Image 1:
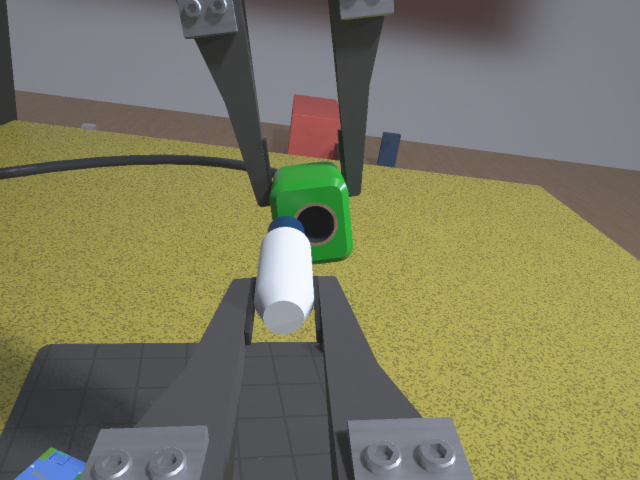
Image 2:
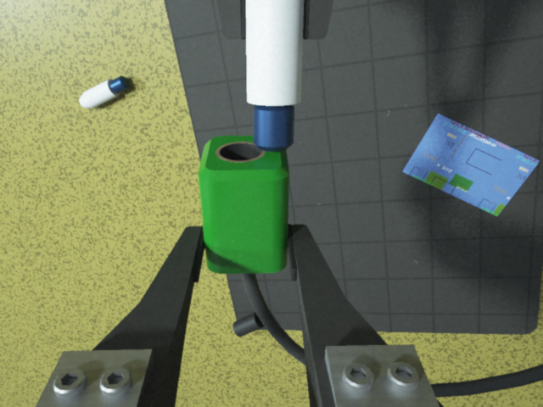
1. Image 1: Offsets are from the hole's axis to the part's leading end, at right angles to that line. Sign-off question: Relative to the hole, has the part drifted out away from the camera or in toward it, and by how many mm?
Out away from the camera, 1.3 mm

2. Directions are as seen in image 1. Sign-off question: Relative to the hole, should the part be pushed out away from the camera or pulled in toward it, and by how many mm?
In toward the camera, 1.3 mm

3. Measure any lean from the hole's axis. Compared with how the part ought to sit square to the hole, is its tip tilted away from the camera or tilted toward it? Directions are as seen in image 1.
Toward it

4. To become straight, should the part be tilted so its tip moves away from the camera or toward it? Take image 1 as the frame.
It should be tilted so its tip moves away from the camera.

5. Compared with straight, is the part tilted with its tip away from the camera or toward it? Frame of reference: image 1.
It's tilted with its tip toward the camera.

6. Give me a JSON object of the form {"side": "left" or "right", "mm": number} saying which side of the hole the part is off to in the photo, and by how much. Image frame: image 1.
{"side": "left", "mm": 9.8}
